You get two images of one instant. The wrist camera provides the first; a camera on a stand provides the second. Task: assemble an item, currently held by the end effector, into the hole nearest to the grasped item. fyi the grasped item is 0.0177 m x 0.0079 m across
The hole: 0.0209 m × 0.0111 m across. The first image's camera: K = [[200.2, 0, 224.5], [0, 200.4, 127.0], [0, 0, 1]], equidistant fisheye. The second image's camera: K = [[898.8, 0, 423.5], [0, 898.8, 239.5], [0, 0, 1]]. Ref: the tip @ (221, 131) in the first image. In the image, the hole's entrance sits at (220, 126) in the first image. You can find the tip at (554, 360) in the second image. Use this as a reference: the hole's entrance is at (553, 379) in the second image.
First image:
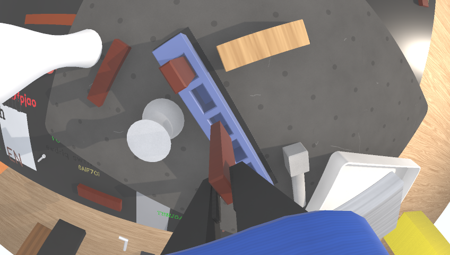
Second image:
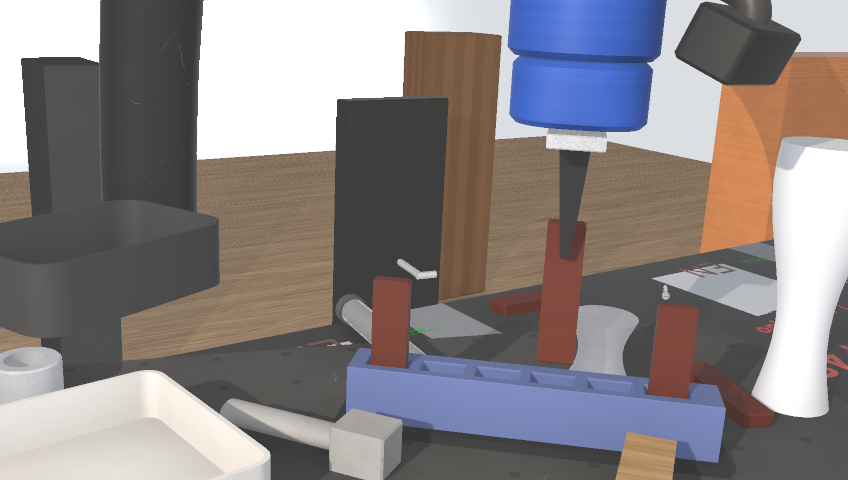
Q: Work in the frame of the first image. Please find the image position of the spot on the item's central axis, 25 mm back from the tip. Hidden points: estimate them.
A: (222, 147)
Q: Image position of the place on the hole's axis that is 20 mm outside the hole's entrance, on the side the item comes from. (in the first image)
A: (221, 137)
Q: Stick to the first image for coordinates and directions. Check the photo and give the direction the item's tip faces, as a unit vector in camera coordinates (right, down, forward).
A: [-0.05, -0.38, 0.92]
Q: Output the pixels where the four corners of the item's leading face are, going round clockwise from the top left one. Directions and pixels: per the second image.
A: (538, 356), (571, 360), (571, 365), (538, 361)
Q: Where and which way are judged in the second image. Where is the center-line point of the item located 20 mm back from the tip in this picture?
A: (558, 322)
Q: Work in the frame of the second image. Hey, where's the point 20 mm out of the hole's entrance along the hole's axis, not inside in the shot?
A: (556, 340)
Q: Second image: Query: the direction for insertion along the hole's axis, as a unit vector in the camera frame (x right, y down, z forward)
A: [-0.05, 0.96, 0.26]
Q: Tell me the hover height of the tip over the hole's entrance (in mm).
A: 10 mm
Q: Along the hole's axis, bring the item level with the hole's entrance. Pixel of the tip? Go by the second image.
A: (553, 379)
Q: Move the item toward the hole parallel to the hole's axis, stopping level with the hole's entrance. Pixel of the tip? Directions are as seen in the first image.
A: (220, 126)
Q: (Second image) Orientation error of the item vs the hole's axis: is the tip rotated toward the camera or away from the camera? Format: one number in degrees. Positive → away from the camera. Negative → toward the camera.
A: 0
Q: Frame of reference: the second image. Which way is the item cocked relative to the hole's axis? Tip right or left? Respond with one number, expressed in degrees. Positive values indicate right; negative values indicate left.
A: 0
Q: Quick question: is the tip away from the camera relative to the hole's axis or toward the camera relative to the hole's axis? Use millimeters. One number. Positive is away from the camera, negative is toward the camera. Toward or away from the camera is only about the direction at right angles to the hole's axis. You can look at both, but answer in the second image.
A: 0
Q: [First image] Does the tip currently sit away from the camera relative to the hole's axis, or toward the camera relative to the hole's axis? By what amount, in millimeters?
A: 0 mm
